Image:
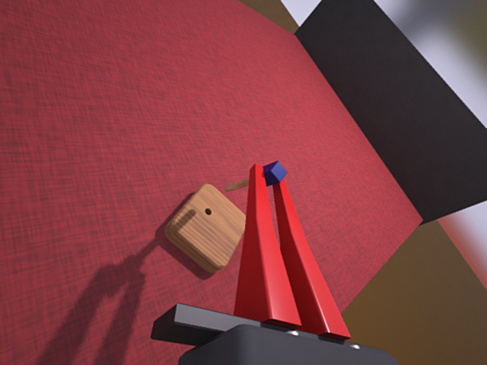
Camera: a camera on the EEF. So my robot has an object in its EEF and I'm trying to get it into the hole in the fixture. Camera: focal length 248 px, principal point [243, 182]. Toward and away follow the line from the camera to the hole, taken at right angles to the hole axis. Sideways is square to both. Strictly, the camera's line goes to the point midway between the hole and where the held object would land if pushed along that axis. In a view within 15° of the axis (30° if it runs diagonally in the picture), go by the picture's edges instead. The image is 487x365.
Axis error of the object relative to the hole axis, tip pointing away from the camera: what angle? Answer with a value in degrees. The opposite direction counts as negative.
18
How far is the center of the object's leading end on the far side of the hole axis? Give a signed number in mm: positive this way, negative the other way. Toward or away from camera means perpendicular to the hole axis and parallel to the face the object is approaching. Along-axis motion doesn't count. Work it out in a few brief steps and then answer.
Tip at [227, 188], hole at [208, 211]
Gap along the axis ≈ 32.8 mm
Pushed straight in, it lands at [209, 204]
Its miss has a component of 5.7 px away from the camera
Scale that way ≈ 0.77 px/mm
Offset = 5.7 / 0.77 = 7.4 mm
=> 7.4
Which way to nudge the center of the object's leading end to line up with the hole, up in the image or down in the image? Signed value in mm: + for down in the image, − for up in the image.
4.7
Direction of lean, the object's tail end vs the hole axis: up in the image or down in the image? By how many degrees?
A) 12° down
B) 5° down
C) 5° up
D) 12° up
A
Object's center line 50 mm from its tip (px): [259, 178]
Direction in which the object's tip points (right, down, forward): [-0.54, 0.18, 0.82]
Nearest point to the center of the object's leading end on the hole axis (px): [226, 196]
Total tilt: 21°
